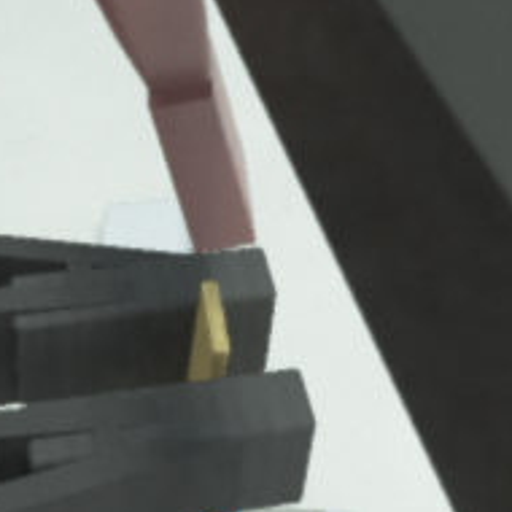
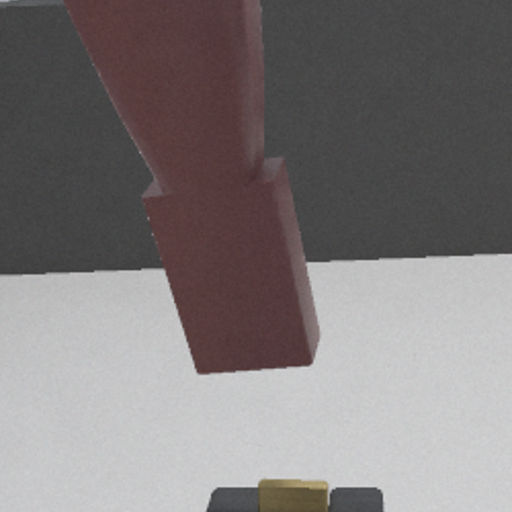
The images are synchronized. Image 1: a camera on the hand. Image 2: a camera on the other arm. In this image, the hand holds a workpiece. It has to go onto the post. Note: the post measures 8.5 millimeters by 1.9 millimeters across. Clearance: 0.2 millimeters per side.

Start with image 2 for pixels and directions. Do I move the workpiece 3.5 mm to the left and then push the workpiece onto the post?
No. That move goes the wrong way. Tilt the workpiece's rear end 11 deg to the right and 16 deg further from the camera, pivoting on its leading end. Turn it 5 deg anticlockwise, as seen from its rear end. Shift the workpiece 3.5 mm to the right. Then guide it straight on.
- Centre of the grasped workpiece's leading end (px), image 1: [220, 201]
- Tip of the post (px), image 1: [215, 313]
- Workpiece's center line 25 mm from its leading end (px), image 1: [167, 27]
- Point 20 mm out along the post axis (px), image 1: [234, 202]
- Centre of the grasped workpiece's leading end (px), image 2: [259, 355]
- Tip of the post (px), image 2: [293, 480]
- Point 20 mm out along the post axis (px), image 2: [290, 315]
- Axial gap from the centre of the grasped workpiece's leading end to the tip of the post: 15.4 mm
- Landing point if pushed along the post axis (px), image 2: [263, 481]
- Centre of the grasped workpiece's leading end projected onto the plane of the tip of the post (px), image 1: [207, 285]
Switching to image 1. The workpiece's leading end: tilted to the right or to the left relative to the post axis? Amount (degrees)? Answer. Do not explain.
Right, 19 deg
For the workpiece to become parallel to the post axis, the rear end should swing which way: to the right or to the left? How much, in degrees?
Right, 19 deg
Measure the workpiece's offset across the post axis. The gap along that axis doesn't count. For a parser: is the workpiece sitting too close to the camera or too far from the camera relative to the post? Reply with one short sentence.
It is too far from the camera.
